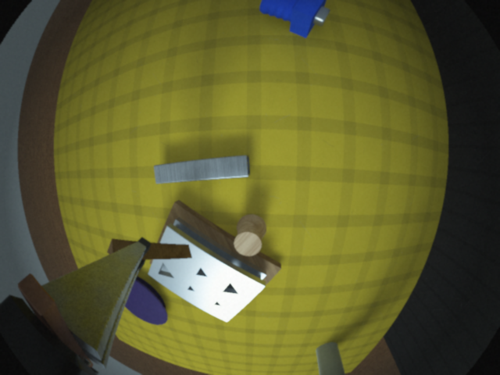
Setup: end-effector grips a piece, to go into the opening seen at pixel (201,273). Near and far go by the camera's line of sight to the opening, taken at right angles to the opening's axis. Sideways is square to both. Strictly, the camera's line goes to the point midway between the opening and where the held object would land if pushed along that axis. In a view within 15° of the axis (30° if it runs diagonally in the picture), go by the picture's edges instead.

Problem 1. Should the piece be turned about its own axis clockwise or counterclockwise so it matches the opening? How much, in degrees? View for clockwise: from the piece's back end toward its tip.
Unclear from this view: somewhere between 10.0 deg clockwise and 18.0 deg counterclockwise. A closer look or another angle would help.
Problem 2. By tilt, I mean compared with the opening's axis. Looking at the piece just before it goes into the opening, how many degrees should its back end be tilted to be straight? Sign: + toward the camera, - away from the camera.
-11.1°
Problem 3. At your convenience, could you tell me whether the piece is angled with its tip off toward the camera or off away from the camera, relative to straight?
Away
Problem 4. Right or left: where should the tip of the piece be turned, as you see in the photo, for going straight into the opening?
left
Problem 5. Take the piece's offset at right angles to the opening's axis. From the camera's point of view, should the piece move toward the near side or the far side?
Toward the far side.
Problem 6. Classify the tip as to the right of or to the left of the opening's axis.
Left
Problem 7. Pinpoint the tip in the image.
x=187, y=252
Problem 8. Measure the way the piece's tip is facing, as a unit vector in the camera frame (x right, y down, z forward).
[0.42, 0.26, 0.87]
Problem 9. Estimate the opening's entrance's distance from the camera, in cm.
19.3 cm
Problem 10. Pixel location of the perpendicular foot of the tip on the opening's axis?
x=196, y=281
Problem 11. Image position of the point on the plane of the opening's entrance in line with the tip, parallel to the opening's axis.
x=193, y=244
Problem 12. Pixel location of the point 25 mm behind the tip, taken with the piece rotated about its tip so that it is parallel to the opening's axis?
x=175, y=267
